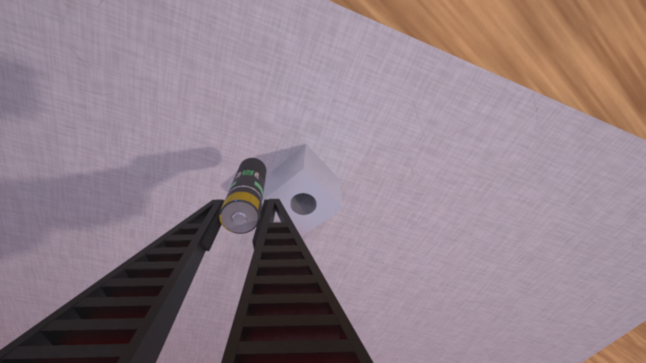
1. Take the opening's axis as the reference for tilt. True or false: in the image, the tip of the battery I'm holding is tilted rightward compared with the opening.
False
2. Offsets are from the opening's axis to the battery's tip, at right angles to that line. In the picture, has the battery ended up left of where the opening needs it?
Yes
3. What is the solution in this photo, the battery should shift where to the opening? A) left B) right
B
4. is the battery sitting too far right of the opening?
no
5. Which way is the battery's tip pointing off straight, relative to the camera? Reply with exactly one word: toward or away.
away
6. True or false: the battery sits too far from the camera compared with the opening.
False
